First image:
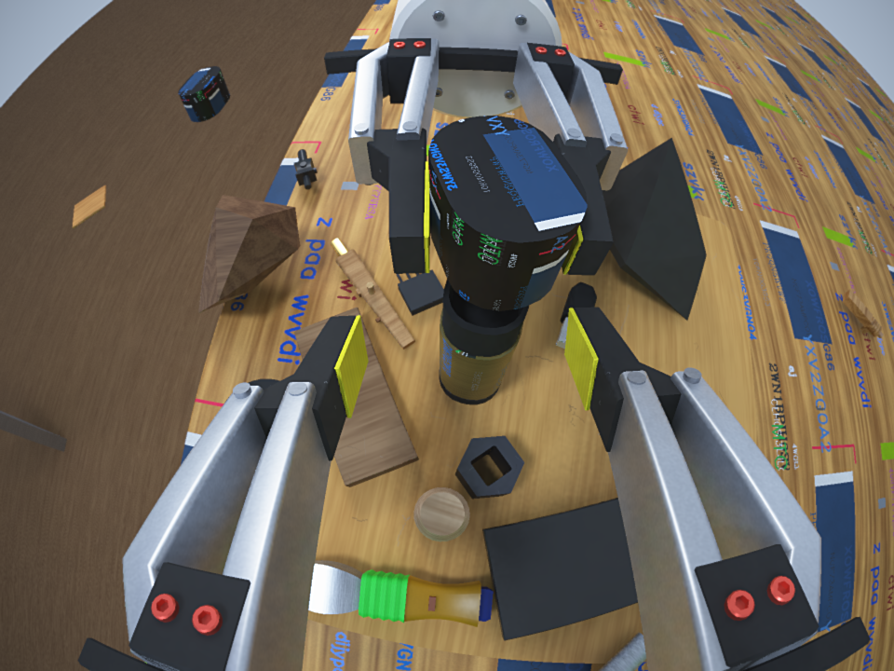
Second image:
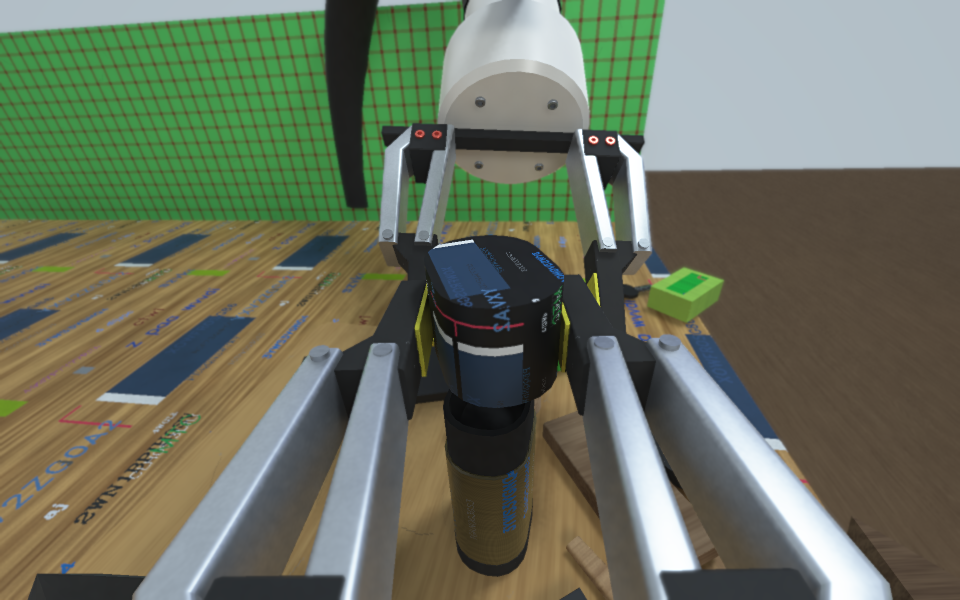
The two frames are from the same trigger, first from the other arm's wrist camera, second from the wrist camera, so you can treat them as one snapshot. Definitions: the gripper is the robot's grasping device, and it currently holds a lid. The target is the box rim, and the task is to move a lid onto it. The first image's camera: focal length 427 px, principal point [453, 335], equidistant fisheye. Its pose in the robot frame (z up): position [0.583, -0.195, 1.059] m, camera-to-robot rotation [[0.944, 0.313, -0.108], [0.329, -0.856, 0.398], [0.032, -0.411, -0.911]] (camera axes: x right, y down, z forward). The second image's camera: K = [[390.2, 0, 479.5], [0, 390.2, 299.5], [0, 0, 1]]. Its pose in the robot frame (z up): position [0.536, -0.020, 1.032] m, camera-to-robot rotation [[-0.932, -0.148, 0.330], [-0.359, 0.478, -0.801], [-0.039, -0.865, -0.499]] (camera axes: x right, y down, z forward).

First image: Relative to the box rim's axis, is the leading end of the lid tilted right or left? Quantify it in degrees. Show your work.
Leading end at [492, 244]
30 mm back along its center line: [505, 175]
If it were straight, that would be at [504, 176]
The difference has a component of 0.4 px right
At about 3.92 px/mm, that's 0.4 / 3.92 = 0.1 mm
Its top leans asin(0.1 / 30) = 0° that way
Answer: 0°
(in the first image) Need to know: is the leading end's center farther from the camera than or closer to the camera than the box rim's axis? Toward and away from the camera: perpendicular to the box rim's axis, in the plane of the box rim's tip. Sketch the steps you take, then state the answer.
The first image: leading end at [492, 244], box rim at [490, 280]
The second image: leading end at [492, 354], box rim at [490, 389]
Let g be the gap along the axis, d the offset away from the first image's camera, and s the offset to the right in the first image
s ≈ -1.6 mm
In the first image it looks 11.0 mm out along the axis: 0.54 g + 0.84 d + 0.01 s = 11.0
In the second image it looks 11.0 mm out along the axis: 0.73 g - 0.66 d + 0.16 s = 11.0
Solving: g = 17.3 mm, d = 2.0 mm
Answer: farther
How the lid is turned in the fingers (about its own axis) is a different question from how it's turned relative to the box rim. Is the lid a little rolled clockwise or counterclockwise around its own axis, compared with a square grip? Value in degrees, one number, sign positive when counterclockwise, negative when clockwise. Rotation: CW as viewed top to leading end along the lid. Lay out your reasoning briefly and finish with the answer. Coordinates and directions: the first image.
Across its leading end, its midline runs from [438, 258] to [542, 233]
Square in the fingers, that would run from [436, 244] to [547, 246]
So it's rolled about 17° counterclockwise
Answer: +17
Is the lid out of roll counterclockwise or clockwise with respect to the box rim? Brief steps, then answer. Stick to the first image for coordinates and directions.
Across its leading end, its midline runs from [438, 258] to [542, 233]
Matched to the box rim, that would run from [437, 233] to [547, 257]
So it's rolled about 32° counterclockwise
Answer: counterclockwise
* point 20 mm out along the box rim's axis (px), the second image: [489, 343]
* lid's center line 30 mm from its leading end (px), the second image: [490, 272]
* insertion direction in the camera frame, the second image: [0.04, 0.87, 0.50]
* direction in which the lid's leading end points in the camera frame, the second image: [0.04, 0.86, 0.51]
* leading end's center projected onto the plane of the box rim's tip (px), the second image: [494, 394]
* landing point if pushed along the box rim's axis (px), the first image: [487, 274]
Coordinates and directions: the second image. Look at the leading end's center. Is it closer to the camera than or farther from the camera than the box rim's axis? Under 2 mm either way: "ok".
closer
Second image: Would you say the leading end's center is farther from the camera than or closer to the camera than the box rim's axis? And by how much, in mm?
closer, 2.4 mm
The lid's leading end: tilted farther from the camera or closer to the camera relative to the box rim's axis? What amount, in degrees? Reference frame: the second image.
0°
